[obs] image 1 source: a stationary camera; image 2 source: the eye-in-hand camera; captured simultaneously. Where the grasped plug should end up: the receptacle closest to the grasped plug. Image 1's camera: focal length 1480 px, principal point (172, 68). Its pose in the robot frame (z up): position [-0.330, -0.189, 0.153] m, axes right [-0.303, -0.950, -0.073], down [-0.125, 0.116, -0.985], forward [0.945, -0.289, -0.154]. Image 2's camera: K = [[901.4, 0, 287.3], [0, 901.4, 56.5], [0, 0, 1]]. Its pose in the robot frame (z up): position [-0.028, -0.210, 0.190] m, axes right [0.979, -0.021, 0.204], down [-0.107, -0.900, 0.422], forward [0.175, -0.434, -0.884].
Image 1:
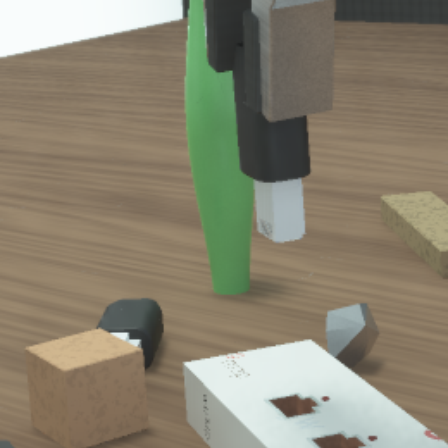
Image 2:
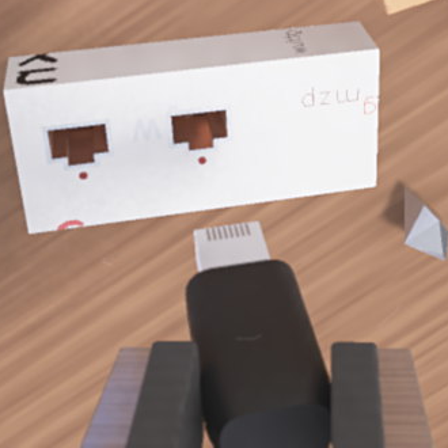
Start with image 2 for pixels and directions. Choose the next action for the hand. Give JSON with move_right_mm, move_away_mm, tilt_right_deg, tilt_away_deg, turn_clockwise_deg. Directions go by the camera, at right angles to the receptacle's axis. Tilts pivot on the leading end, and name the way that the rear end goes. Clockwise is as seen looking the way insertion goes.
{"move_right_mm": -0.1, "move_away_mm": 0.3, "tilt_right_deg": 0, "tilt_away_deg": 0, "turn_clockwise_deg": 0}
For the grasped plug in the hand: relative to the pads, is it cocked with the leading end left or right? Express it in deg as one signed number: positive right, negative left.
-14.0
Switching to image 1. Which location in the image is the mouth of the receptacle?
(292, 406)
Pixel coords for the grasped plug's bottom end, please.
(279, 235)
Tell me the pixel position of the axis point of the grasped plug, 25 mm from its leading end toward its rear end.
(272, 131)
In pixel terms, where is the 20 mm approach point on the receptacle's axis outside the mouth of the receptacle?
(287, 326)
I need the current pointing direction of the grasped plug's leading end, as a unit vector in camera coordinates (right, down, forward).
[0.08, 0.98, 0.15]
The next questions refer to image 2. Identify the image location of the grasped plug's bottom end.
(227, 240)
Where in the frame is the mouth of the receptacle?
(199, 126)
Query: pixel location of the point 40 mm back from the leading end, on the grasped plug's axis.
(268, 408)
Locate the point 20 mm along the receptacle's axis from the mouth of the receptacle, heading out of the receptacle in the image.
(211, 175)
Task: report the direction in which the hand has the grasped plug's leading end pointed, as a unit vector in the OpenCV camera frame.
[-0.21, -0.41, 0.89]
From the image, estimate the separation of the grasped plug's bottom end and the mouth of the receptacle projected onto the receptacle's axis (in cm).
4.23 cm
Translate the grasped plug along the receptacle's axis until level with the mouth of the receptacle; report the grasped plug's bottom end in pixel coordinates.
(199, 125)
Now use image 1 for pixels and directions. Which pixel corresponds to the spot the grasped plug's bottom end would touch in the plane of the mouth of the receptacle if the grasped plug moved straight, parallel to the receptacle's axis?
(290, 406)
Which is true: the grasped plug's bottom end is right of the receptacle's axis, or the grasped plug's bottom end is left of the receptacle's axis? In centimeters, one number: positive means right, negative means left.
-0.03
